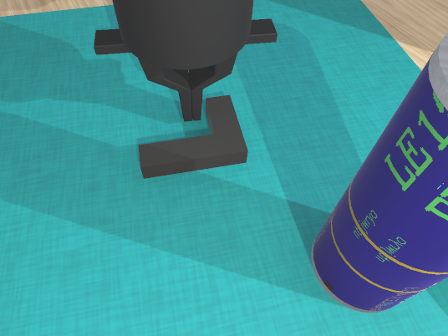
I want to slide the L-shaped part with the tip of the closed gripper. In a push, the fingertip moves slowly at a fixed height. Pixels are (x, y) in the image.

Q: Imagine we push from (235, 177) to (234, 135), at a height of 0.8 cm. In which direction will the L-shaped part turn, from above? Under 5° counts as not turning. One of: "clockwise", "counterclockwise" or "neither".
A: counterclockwise
